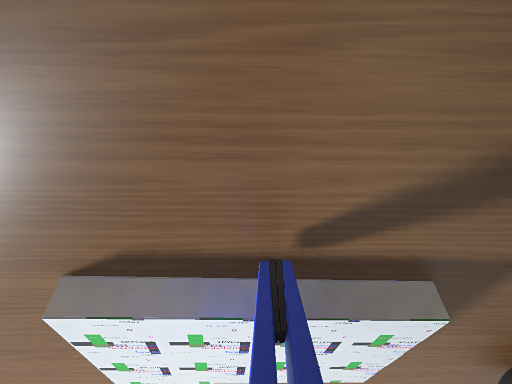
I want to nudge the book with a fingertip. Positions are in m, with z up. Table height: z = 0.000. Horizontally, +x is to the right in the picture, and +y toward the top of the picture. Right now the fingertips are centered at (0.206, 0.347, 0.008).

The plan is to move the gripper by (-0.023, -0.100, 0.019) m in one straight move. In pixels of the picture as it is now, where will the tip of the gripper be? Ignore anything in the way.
(233, 374)

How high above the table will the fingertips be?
0.027 m

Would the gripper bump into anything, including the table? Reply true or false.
true

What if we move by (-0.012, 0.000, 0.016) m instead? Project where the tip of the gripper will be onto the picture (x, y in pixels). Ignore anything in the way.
(246, 303)

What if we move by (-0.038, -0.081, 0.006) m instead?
(208, 343)

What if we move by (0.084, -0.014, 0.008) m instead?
(457, 295)

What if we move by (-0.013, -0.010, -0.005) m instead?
(245, 269)
